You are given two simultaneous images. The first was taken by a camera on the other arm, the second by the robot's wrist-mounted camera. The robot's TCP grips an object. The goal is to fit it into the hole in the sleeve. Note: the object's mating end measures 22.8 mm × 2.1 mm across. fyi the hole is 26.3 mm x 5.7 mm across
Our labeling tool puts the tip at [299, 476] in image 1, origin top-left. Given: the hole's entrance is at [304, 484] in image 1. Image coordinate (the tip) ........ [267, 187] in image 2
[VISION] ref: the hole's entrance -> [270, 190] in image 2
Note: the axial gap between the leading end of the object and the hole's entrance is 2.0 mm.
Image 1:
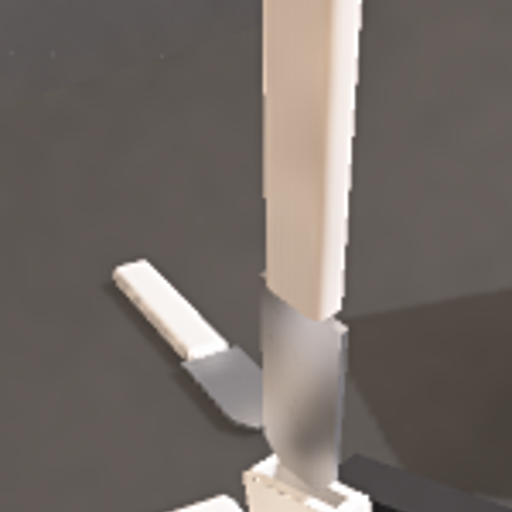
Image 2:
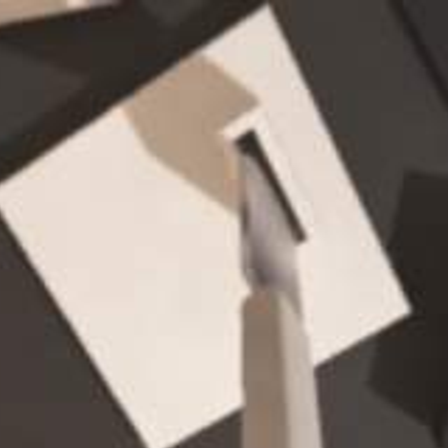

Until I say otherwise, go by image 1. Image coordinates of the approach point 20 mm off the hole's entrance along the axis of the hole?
[296, 414]

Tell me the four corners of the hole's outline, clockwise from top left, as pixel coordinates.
[260, 471], [276, 461], [350, 498], [335, 509]

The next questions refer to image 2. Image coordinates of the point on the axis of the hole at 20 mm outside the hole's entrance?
[271, 201]

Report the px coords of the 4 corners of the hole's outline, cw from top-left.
[230, 140], [253, 126], [309, 238], [287, 252]

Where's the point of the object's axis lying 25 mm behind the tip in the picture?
[270, 241]

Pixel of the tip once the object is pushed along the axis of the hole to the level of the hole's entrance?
[267, 186]

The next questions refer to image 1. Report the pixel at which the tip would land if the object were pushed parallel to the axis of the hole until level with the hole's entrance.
[300, 483]

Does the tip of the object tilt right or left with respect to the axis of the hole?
left

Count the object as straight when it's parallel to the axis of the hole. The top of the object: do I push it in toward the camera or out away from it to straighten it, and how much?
Out away from the camera, 17.6 degrees

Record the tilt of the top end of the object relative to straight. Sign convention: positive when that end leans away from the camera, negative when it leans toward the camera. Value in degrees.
-17.6°

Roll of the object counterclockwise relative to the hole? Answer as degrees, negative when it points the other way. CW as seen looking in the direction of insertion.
0.0

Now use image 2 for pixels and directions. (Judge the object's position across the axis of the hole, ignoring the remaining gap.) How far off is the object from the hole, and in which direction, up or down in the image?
1 mm up

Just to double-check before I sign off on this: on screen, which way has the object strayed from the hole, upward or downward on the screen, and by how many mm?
Upward, 1 mm
